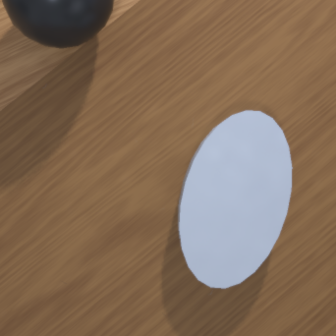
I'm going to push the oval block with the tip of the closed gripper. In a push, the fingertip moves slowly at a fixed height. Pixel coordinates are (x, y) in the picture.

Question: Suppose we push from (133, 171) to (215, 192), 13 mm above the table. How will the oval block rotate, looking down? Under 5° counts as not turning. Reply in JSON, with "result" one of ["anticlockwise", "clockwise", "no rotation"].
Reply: {"result": "no rotation"}
